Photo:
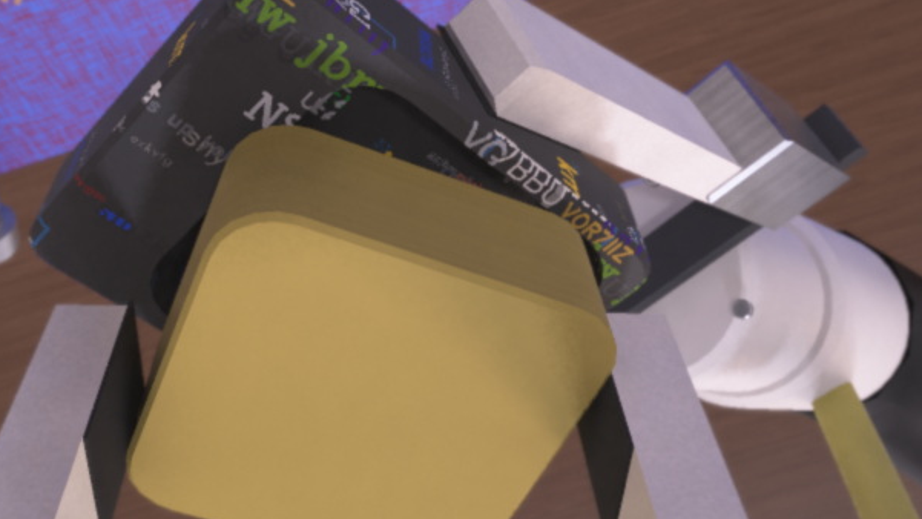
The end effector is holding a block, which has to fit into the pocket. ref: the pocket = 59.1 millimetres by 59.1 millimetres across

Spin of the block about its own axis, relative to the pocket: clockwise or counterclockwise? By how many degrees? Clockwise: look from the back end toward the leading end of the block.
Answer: 20° counterclockwise
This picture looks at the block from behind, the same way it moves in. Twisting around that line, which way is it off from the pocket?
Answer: Counterclockwise.
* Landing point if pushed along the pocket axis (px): [362, 292]
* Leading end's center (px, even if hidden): [361, 310]
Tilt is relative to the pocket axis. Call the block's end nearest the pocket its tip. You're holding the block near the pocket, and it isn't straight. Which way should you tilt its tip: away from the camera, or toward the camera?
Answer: toward
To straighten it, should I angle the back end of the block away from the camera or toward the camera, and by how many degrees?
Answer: Away from the camera, 3 degrees
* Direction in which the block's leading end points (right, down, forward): [0.01, -0.51, 0.86]
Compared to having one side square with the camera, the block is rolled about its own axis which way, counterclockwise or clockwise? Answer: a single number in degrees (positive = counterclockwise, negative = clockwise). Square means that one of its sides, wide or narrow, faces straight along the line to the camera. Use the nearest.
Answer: -21
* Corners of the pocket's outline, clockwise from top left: [357, 60], [629, 273], [387, 449], [126, 293]
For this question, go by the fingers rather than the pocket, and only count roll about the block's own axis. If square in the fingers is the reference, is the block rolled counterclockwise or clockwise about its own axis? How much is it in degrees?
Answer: 21° clockwise
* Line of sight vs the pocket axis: 41°
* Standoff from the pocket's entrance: 0.0043 m
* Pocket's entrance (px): [374, 283]
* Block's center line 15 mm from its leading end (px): [361, 374]
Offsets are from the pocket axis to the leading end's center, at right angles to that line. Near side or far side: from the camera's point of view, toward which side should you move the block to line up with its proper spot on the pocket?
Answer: Near side
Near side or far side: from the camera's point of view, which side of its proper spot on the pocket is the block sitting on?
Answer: Far side
